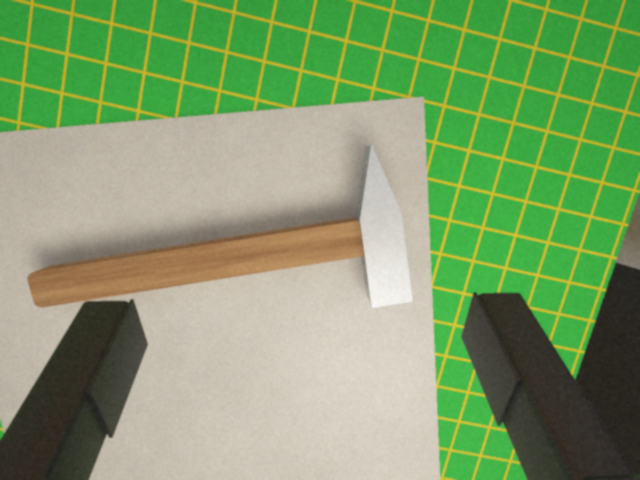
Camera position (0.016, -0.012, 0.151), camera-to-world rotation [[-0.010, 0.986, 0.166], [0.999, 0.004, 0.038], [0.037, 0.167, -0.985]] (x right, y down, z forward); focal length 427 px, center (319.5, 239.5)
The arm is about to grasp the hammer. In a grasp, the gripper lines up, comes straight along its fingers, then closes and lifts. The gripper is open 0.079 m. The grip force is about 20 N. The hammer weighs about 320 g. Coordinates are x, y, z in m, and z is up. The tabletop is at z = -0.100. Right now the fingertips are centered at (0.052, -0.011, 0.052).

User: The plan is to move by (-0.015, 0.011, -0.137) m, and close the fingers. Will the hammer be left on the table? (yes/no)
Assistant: yes

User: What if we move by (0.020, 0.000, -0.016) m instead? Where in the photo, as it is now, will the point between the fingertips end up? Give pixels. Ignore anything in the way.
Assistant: (305, 365)

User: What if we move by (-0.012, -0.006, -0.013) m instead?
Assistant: (285, 259)

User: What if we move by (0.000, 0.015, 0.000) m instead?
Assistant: (368, 318)

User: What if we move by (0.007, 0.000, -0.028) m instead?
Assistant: (305, 309)

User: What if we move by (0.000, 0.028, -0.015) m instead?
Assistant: (404, 299)

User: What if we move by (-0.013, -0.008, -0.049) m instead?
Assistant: (283, 234)
